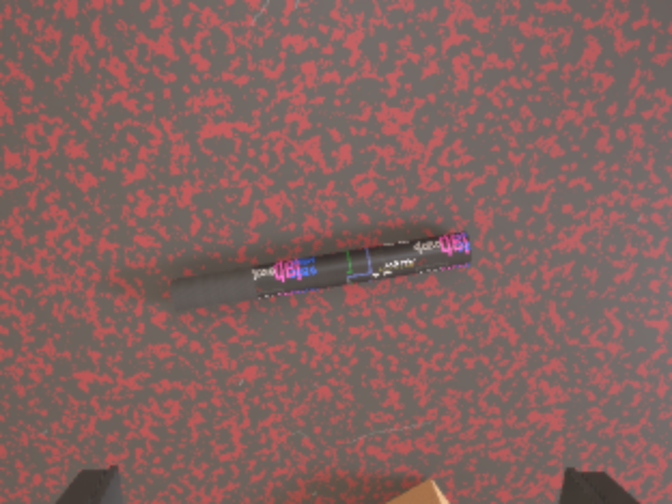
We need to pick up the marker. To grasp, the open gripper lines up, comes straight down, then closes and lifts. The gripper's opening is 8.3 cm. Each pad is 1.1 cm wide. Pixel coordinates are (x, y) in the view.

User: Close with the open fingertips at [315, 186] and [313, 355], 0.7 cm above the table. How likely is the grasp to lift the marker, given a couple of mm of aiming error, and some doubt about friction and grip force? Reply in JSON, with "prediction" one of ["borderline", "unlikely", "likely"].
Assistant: {"prediction": "likely"}
